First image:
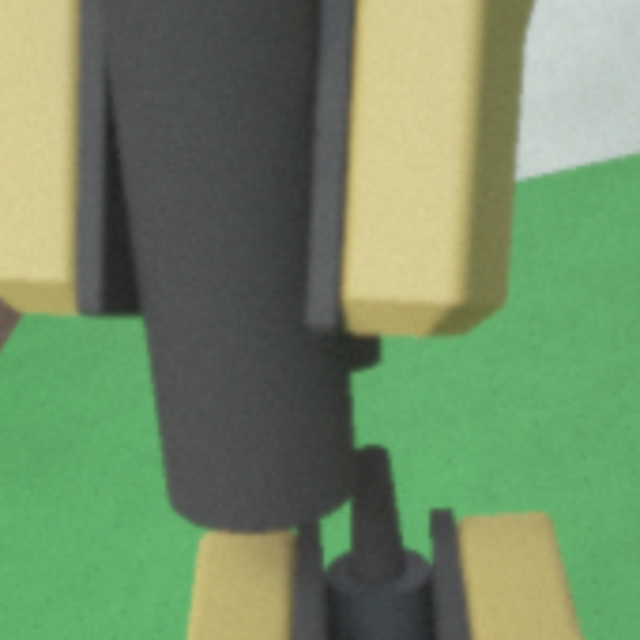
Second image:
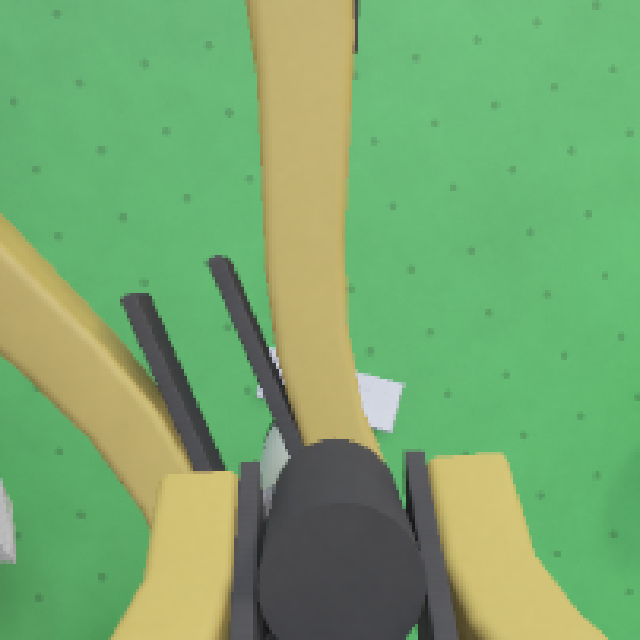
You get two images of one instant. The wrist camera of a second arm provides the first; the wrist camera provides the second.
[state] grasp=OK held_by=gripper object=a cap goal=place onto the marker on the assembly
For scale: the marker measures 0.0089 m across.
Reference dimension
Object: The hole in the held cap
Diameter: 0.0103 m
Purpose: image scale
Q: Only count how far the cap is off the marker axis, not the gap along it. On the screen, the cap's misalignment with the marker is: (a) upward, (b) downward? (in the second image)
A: (a) upward

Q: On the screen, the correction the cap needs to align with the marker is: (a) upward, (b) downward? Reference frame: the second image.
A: (b) downward

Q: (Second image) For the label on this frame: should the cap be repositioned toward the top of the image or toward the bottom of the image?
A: Bottom

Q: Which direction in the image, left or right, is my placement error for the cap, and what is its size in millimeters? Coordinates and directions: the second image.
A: Right, 4.3 mm

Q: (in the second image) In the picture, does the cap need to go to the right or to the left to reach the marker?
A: It needs to go to the left.

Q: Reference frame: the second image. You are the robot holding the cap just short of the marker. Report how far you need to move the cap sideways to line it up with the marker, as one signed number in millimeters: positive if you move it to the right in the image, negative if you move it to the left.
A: -4.3 mm
